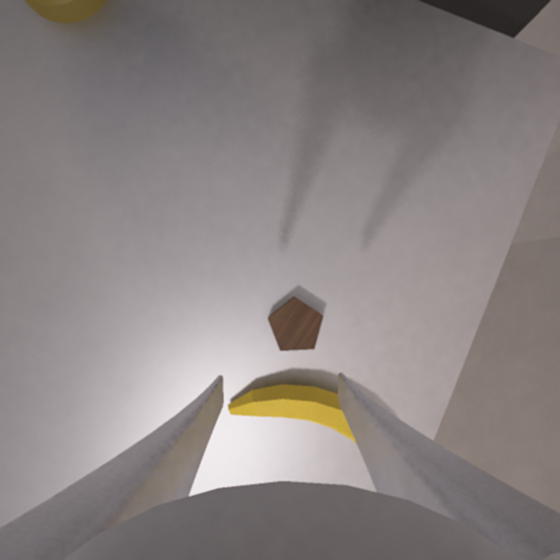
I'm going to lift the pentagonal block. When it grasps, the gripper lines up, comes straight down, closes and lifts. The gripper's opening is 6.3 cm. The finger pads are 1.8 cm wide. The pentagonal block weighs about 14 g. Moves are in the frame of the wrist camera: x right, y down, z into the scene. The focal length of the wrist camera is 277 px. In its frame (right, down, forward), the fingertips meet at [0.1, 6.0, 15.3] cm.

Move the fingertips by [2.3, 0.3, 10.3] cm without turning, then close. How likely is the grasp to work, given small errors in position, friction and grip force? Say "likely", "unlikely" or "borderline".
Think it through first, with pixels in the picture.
Open fingertips: [270, 348] and [339, 347]
Their height above the table: 0.7 cm
Way in: clear.
The fingers overlap it by 0.6 cm from their tips.
Width at the pads: 3.5 cm
Once gripped, the pads press on it about 20° from head-on.
Weight: about 14 g
Center of mass: [295, 325], 1.8 cm horizontally from the middle of where it's gripped
The pads can hold that.
Answer: likely

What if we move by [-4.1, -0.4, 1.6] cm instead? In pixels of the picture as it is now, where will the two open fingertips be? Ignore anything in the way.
[162, 372] and [265, 370]

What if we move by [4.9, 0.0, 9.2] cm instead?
[300, 348] and [371, 347]

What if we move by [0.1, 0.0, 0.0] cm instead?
[225, 389] and [340, 387]

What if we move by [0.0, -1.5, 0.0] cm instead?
[223, 362] and [338, 360]

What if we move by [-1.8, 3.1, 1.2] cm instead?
[197, 434] and [303, 431]

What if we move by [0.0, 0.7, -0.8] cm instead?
[220, 409] and [341, 407]

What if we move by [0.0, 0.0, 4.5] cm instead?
[236, 364] and [324, 363]

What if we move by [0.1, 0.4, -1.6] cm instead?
[219, 411] and [347, 408]
